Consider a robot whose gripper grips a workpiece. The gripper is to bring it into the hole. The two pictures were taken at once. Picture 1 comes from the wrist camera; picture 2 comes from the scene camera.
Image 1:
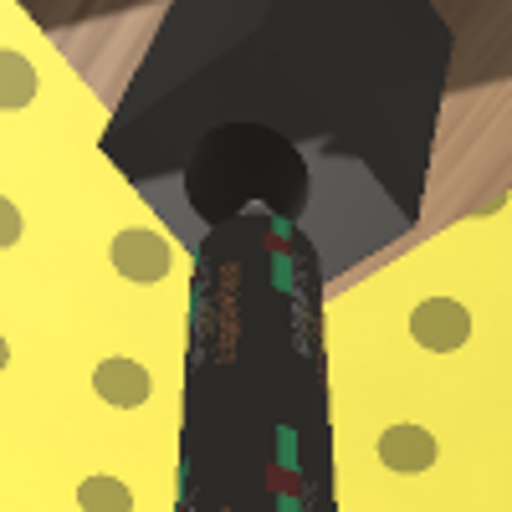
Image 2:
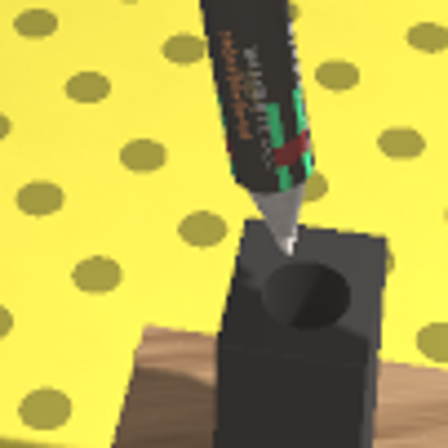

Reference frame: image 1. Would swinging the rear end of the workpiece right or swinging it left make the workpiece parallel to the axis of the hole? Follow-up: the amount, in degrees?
Left, 7°

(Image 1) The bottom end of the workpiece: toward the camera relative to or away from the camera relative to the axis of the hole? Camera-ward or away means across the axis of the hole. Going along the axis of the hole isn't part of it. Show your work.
Image 1: leading end at (256, 204), hole at (246, 182)
Image 2: leading end at (288, 251), hole at (306, 294)
Let g be the gap along the axis, d the offset away from image 1's camera, and s the offset to the right in image 1
s ≈ 2.2 mm
In image 1 it looks 2.2 mm out along the axis: 0.46 g + 0.89 d - 0.01 s = 2.2
In image 2 it looks 7.8 mm out along the axis: 0.68 g + 0.33 d + 0.66 s = 7.8
Solving: g = 10.8 mm, d = -3.1 mm
Final answer: Toward

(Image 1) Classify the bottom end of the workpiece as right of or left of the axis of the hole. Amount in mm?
Right, 2.2 mm

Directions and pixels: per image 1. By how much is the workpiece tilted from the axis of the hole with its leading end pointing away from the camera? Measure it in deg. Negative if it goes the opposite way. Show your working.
Leading end at (256, 204)
50 mm back along its center line: (256, 385)
If it were straight, that would be at (184, 410)
The difference has a component of 44.1 px toward the camera
At about 7.71 px/mm, that's 44.1 / 7.71 = 5.7 mm
Its rear end leans asin(5.7 / 50) = 7° that way, so its leading end points away from the camera
Final answer: 7
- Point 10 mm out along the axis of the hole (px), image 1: (234, 215)
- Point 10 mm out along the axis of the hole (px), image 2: (307, 258)
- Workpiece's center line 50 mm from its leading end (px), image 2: (250, 41)
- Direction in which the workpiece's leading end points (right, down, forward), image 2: [0.16, 0.82, 0.54]
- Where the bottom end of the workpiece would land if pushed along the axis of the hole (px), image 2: (286, 291)
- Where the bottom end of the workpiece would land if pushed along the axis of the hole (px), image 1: (268, 167)

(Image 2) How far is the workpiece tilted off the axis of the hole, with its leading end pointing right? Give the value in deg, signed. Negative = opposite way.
9

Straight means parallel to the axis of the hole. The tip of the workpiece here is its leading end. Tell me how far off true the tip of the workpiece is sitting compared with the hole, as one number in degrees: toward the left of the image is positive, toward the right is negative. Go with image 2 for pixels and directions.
-9°
